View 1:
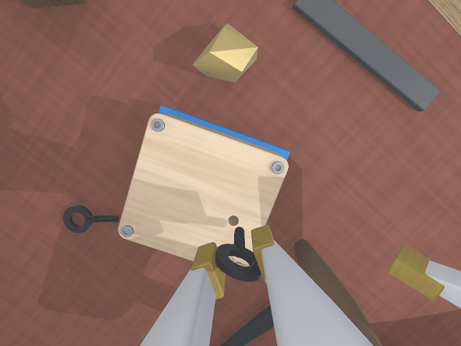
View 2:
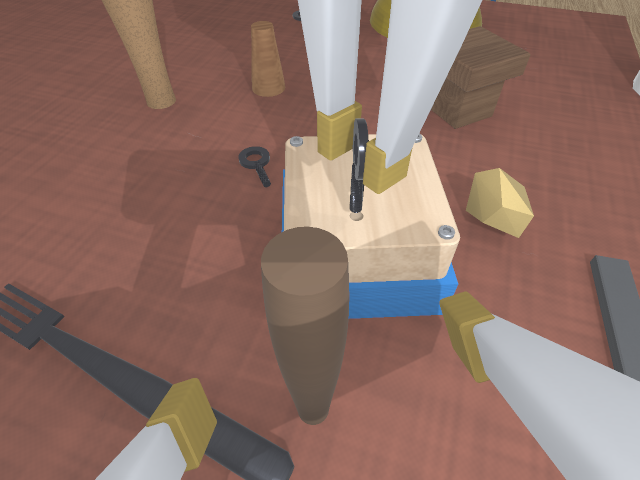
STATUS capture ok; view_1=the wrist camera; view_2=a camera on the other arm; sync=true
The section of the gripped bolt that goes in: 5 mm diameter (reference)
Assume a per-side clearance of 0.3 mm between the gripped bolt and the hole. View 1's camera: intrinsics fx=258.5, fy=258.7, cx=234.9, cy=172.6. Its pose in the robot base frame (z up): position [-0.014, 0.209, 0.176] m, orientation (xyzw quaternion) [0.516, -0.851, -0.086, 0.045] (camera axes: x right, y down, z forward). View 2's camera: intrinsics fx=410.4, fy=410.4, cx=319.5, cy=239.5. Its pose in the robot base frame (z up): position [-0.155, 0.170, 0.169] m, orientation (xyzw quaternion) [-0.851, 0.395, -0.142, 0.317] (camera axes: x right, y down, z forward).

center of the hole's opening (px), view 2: [356, 215]
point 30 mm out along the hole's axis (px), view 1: [231, 248]
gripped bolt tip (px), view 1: [239, 231]
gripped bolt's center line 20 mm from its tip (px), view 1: [239, 251]
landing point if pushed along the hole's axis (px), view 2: [354, 222]
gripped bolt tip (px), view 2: [355, 208]
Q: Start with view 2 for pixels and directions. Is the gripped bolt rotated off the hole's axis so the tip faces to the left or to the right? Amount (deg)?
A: 0°
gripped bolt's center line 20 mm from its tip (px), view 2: [358, 168]
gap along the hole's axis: 7.9 mm
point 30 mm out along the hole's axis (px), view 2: [361, 156]
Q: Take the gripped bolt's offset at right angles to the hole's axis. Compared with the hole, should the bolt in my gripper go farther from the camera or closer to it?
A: It should go farther from the camera.
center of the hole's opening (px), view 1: [233, 220]
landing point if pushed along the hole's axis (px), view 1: [239, 225]
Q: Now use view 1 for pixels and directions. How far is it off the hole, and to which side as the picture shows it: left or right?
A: 3.2 mm to the right
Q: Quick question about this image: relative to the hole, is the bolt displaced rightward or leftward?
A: It's displaced rightward.
